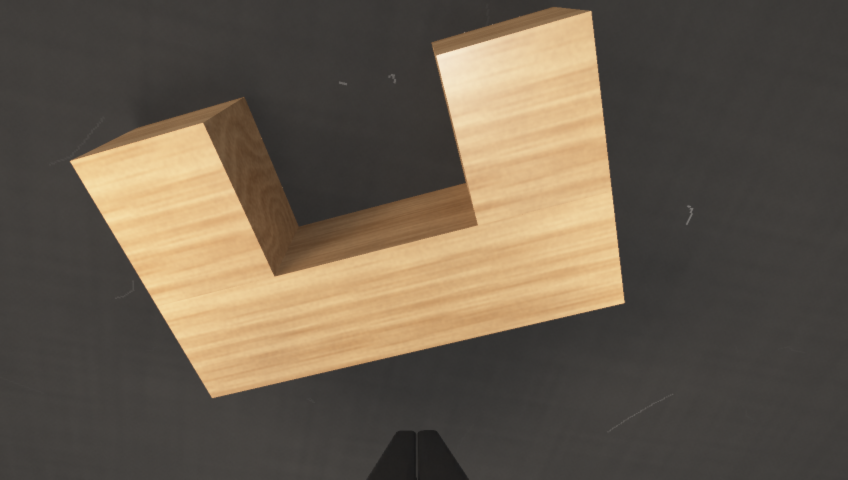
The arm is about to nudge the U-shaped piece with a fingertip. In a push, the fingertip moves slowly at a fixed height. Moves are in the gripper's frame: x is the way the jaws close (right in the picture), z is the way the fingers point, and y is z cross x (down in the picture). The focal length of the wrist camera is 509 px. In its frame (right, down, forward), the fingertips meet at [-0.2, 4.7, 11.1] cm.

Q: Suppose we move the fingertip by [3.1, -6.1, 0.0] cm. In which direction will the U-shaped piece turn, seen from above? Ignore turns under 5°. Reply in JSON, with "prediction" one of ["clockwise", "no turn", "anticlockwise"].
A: {"prediction": "anticlockwise"}
